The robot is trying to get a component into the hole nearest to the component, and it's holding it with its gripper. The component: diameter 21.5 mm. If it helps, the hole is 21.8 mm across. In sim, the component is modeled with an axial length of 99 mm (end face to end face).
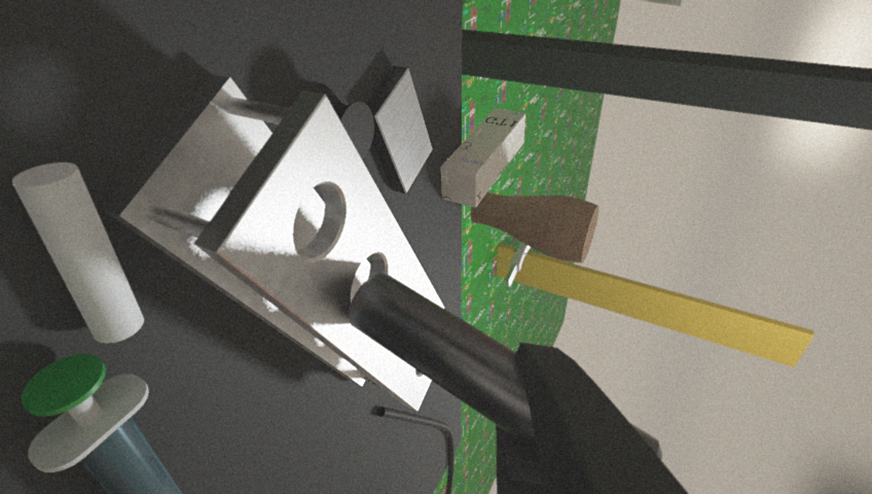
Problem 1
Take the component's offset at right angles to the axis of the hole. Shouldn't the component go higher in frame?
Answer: Yes
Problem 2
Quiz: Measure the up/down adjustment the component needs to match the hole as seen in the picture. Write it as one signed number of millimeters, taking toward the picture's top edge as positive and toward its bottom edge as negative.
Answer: +5 mm
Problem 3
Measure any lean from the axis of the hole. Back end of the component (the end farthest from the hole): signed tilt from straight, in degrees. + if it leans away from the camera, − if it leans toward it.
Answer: 5°
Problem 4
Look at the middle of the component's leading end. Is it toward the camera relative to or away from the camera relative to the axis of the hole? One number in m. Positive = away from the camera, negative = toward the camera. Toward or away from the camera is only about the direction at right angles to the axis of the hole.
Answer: -0.004
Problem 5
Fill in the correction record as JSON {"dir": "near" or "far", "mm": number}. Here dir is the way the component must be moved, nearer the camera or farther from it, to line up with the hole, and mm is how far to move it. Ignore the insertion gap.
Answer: {"dir": "far", "mm": 4}
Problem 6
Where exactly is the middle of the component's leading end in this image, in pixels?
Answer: (365, 296)
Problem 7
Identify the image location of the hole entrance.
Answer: (370, 283)
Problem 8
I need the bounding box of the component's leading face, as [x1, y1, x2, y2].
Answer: [348, 274, 381, 319]
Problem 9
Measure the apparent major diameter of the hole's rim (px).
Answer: 62 px
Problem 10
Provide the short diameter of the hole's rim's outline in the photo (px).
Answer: 29 px
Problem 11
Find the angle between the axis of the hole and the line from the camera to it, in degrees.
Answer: 61°
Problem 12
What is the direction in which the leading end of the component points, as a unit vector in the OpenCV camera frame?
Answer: [-0.82, -0.46, 0.34]
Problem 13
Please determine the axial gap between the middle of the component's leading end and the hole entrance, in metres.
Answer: 0.002 m
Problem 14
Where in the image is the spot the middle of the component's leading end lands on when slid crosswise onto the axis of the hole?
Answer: (375, 285)
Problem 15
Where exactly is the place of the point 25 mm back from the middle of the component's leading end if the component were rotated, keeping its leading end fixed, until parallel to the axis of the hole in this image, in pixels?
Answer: (429, 320)
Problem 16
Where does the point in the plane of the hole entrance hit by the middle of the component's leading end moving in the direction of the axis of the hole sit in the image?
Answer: (360, 295)
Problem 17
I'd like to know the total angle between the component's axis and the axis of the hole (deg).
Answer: 13°
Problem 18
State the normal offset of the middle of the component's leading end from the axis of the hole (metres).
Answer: 0.006 m
